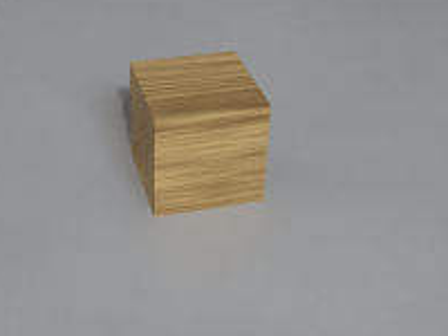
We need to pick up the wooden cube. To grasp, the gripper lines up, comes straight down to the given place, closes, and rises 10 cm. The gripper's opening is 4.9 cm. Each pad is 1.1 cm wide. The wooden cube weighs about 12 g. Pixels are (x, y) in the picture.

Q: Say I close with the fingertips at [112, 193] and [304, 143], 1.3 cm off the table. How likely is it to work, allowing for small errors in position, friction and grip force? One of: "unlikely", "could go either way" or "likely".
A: could go either way
